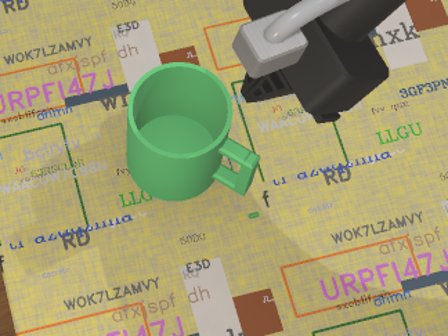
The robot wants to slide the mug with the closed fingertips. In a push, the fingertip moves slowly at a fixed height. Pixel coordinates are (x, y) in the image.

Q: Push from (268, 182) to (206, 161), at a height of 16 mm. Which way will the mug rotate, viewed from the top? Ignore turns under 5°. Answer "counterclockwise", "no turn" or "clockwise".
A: no turn
